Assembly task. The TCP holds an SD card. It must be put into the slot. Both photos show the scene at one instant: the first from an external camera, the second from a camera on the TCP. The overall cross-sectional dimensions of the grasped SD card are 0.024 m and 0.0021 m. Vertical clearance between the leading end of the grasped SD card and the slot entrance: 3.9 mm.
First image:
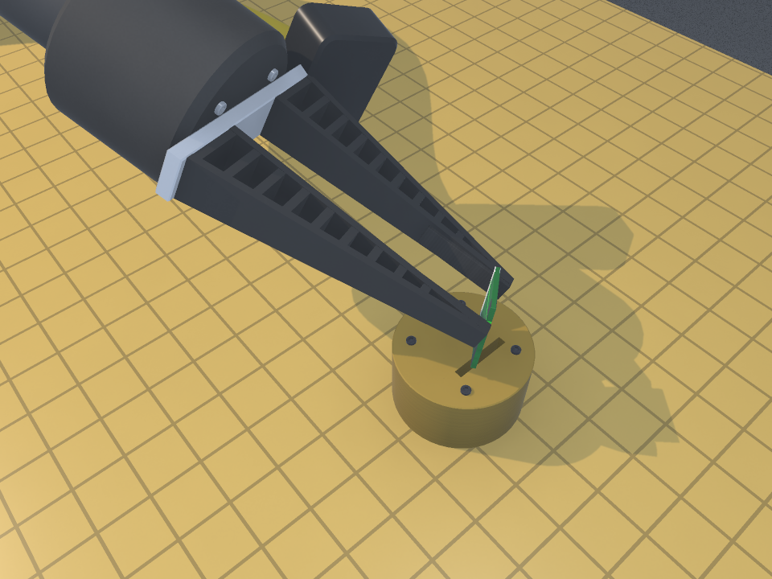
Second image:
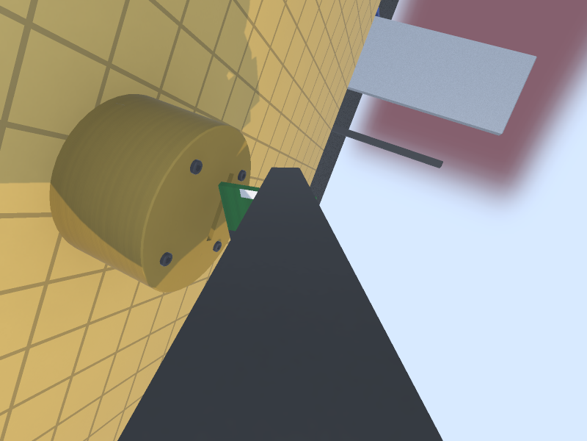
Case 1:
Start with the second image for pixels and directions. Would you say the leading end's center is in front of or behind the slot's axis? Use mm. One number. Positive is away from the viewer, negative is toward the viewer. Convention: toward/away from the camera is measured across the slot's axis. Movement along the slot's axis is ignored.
-2.9
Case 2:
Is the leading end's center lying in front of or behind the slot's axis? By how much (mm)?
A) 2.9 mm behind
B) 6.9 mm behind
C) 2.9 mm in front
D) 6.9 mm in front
C
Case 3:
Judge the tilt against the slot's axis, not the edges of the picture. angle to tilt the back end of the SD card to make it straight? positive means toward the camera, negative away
-3°
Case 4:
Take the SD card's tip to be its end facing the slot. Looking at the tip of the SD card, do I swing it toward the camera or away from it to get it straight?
Toward
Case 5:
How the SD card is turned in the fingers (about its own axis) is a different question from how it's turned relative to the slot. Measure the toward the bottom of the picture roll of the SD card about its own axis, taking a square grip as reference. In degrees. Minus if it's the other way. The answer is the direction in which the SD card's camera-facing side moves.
13
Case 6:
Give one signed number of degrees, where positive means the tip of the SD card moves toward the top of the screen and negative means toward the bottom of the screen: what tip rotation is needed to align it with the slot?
12
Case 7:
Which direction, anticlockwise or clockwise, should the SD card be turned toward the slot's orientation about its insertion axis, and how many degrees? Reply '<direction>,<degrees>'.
clockwise,37
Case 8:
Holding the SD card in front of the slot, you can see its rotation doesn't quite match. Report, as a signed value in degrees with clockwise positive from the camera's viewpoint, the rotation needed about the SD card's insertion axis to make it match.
+37 degrees
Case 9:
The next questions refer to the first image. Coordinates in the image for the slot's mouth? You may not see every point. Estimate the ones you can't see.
(480, 356)
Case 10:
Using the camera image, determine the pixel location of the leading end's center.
(475, 346)
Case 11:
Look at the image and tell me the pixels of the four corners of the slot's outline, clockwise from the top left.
(454, 371), (499, 336), (505, 342), (461, 377)
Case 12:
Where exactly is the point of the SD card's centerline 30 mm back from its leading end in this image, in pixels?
(494, 290)
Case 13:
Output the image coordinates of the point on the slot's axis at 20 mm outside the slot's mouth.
(485, 326)
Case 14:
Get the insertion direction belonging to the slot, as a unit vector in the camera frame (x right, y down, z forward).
[0.01, 0.64, 0.77]
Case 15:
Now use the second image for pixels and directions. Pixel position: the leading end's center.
(225, 212)
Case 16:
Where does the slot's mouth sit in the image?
(220, 207)
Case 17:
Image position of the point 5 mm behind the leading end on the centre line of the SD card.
(238, 214)
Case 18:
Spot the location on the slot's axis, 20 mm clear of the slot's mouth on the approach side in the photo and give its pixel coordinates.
(270, 229)
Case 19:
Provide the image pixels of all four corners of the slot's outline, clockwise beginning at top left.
(229, 173), (234, 173), (211, 240), (206, 241)
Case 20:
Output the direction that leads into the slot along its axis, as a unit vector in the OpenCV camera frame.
[-0.90, -0.38, 0.23]
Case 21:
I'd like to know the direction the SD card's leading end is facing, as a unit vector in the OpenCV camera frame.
[-0.95, -0.17, 0.27]
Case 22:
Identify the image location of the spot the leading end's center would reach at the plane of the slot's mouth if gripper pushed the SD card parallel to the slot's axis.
(216, 208)
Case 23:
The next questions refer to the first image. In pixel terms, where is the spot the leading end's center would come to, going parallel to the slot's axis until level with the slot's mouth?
(474, 352)
